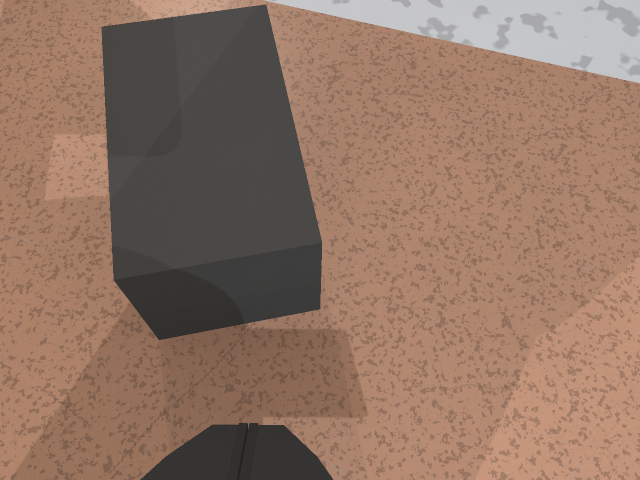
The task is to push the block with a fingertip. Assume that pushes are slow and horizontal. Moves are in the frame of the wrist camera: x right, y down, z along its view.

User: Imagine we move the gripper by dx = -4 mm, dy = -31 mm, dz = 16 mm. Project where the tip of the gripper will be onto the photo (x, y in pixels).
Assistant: [236, 249]

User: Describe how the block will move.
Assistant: It slides along with almost no turn.
